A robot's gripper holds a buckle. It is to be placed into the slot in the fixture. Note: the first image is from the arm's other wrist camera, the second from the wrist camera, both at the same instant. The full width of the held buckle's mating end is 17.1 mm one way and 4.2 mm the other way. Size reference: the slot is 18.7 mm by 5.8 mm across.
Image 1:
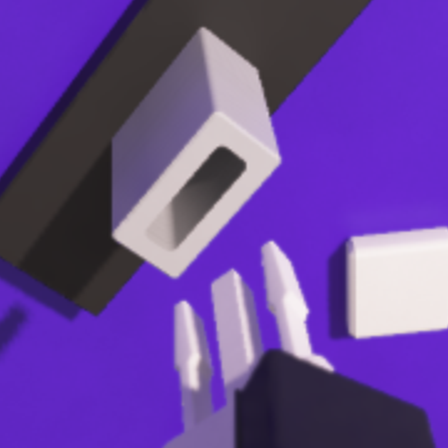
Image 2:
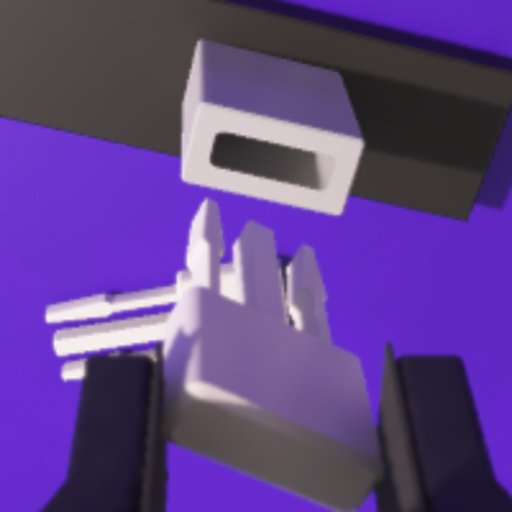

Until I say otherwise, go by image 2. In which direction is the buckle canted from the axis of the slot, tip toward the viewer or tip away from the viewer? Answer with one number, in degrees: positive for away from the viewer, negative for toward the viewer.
0
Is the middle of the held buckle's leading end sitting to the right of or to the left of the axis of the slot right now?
left
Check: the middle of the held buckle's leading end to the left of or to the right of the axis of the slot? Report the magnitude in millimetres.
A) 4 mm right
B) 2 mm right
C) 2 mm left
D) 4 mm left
D
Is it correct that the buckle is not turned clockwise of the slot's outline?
No
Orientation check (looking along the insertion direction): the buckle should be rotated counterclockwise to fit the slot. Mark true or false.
True
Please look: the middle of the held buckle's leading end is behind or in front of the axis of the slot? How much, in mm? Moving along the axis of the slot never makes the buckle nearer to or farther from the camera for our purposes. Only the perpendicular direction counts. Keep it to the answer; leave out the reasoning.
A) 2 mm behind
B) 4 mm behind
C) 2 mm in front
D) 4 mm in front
C
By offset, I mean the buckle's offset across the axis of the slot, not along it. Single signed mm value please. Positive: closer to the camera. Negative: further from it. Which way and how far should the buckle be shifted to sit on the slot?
-2
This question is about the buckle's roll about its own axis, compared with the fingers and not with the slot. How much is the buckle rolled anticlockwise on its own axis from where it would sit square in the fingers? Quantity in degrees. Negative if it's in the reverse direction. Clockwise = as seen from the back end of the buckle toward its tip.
-28
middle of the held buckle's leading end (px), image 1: (231, 285)
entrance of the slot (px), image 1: (195, 200)
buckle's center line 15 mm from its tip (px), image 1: (242, 353)
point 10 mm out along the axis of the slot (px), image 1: (199, 233)
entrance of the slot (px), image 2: (272, 161)
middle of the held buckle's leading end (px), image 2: (253, 237)
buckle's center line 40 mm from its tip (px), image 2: (270, 411)
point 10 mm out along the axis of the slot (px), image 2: (276, 187)
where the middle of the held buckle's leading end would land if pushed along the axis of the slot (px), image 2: (244, 153)
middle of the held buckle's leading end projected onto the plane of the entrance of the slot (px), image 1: (214, 179)
